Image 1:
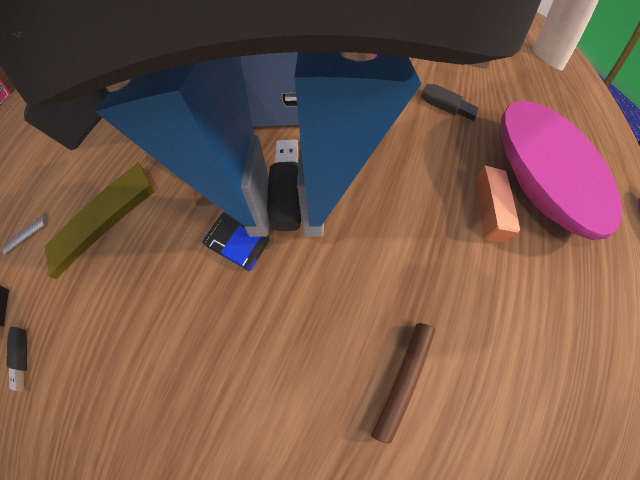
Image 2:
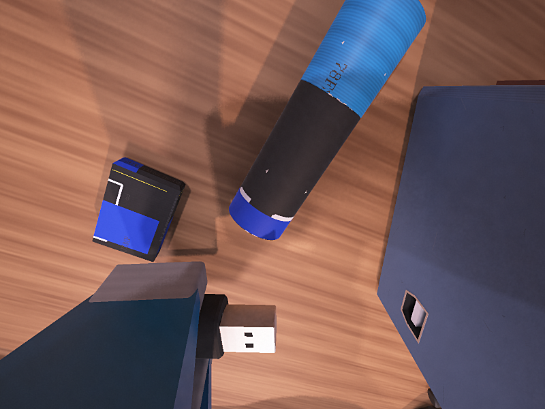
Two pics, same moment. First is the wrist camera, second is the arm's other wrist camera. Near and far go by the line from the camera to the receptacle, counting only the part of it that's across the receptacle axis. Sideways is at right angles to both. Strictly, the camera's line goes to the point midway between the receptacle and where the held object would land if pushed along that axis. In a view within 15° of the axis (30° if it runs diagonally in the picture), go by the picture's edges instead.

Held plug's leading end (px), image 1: (287, 145)
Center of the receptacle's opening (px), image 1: (291, 99)
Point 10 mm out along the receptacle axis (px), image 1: (290, 112)
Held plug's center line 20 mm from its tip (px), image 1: (286, 187)
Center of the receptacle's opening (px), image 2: (412, 313)
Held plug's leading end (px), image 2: (275, 326)
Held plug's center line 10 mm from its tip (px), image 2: (232, 325)
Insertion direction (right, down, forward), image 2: [1.00, -0.03, 0.04]
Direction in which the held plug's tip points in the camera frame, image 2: [1.00, -0.01, -0.06]
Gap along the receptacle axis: 32.7 mm
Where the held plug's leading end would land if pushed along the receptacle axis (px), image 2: (414, 319)
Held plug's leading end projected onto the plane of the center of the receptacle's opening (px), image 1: (292, 98)
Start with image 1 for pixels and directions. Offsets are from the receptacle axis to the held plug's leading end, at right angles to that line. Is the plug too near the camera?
Yes
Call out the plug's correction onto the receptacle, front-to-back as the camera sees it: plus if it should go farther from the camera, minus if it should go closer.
+1.2 mm
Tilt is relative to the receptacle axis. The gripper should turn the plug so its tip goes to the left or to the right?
So the tip goes to the right.
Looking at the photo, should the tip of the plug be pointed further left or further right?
It should be pointed further right.
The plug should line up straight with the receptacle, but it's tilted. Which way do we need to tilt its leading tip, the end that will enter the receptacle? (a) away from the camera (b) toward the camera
a
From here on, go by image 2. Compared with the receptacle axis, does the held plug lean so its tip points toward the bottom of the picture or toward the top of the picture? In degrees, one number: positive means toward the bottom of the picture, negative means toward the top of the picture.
+4
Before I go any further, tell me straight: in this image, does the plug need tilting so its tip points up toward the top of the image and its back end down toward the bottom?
Yes
